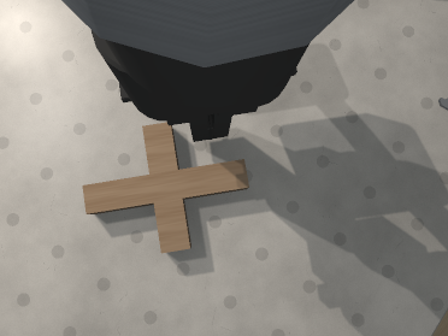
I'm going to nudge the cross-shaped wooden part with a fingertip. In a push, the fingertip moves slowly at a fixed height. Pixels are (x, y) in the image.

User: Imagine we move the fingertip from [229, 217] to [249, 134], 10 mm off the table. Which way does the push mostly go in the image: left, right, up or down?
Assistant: up

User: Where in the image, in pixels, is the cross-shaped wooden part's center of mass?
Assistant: [167, 187]

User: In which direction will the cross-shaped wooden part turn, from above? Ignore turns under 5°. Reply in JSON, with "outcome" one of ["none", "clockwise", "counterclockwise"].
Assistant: {"outcome": "counterclockwise"}
